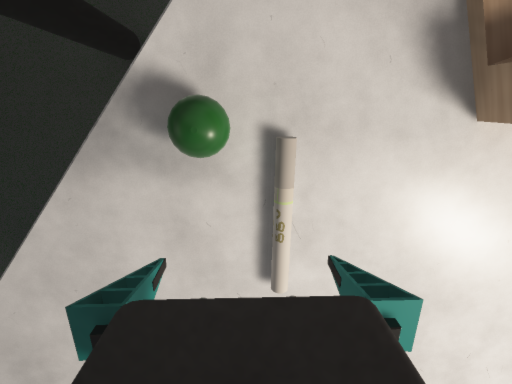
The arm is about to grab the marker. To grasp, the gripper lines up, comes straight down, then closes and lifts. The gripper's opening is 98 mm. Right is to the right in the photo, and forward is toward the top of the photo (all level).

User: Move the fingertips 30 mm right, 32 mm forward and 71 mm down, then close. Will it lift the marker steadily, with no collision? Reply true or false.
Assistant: true

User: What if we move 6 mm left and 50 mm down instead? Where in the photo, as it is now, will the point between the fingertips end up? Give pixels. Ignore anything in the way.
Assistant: [239, 226]

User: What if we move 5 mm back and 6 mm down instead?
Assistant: [247, 262]

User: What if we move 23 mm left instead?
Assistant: [210, 261]

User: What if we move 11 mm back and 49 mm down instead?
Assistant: [247, 239]
